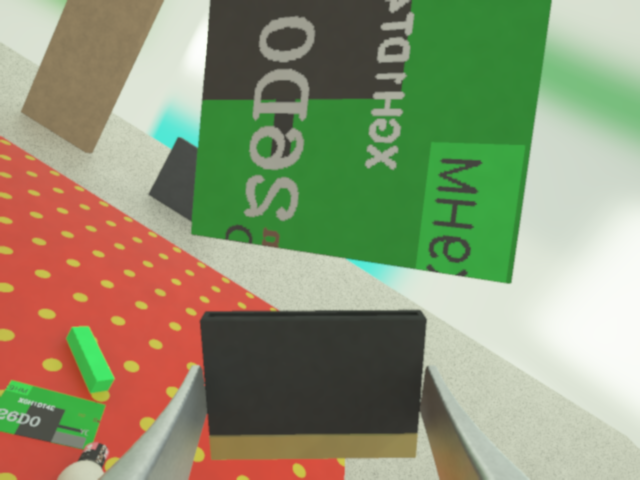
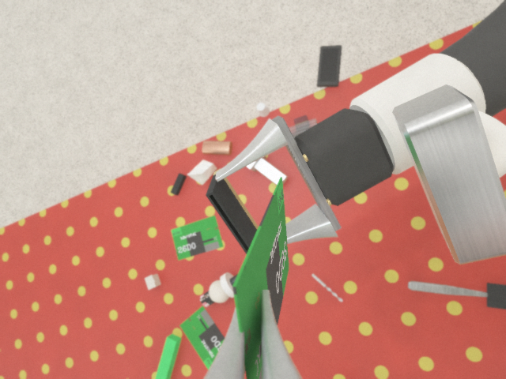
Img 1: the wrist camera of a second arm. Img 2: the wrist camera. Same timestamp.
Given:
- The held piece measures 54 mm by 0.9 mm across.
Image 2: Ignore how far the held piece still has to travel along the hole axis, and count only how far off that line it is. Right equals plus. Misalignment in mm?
29.4 mm
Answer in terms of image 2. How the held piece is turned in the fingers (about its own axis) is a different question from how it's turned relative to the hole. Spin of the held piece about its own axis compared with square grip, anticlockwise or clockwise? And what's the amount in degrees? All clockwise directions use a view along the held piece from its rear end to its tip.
6° anticlockwise
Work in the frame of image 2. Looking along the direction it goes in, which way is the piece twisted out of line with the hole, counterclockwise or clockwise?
It's twisted 24° clockwise out of line.
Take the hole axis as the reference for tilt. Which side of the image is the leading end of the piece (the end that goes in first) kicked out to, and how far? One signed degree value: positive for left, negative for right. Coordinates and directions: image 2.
-12°
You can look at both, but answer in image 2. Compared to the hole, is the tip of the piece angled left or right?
Right.
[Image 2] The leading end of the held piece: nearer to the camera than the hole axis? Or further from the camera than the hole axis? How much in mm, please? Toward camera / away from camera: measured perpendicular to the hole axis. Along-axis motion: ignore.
18.7 mm nearer
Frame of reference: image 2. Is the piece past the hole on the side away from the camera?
No
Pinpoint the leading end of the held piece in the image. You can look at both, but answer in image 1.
(326, 255)
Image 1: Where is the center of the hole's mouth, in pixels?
(313, 314)
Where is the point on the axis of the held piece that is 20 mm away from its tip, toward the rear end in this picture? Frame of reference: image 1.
(339, 130)
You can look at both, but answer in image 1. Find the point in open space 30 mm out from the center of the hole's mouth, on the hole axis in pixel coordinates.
(313, 201)
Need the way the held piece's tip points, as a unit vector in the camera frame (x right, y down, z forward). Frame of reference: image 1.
[-0.10, 0.99, 0.07]
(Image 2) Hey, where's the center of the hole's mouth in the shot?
(234, 229)
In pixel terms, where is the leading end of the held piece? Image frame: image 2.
(285, 224)
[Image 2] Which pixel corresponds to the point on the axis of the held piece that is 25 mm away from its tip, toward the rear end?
(278, 249)
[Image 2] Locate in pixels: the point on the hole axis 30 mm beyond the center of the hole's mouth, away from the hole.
(230, 257)
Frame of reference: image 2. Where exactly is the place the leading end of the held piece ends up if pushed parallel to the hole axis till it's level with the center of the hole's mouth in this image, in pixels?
(281, 202)
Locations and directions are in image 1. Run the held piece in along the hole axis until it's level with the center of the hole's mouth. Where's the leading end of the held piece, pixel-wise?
(325, 401)
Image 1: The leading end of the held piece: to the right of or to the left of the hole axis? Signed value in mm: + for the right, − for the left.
+2.5
